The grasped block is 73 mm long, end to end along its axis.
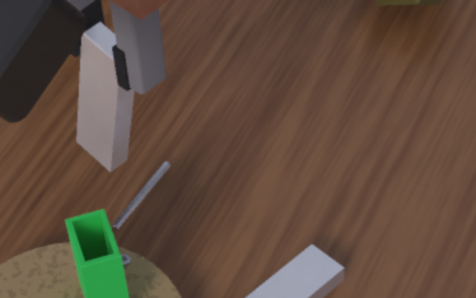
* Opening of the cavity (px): [92, 237]
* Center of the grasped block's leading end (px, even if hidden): [101, 151]
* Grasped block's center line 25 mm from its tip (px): [104, 117]
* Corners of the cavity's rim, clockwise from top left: [71, 221], [100, 213], [114, 253], [84, 261]
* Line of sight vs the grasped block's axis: 37 deg
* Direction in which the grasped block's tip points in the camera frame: [-0.13, 0.53, 0.84]
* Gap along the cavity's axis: 37.9 mm
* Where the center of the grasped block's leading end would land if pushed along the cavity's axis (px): [112, 208]
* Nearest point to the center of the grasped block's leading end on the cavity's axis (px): [80, 181]
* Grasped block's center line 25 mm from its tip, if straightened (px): [94, 111]
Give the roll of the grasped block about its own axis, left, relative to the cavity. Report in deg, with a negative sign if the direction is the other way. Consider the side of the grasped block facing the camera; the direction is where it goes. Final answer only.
-28
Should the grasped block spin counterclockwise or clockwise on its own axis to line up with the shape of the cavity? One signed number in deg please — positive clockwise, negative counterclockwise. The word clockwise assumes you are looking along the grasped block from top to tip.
+28
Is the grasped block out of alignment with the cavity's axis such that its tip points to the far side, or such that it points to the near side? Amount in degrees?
9 deg to the far side
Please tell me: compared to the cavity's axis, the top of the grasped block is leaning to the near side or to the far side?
Near side
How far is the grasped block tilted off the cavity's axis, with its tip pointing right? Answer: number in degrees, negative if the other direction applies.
-9
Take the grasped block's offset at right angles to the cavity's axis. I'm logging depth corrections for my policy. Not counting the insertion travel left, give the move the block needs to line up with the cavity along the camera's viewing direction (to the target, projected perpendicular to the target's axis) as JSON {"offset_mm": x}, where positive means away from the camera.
{"offset_mm": -15.3}
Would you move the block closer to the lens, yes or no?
Yes
